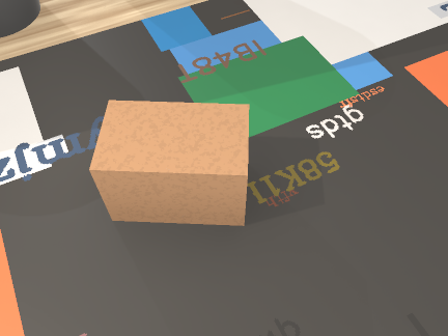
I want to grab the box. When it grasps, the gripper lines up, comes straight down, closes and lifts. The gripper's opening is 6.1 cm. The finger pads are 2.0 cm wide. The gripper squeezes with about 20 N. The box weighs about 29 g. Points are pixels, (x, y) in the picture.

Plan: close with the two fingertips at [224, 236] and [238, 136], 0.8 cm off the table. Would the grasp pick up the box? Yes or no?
Yes
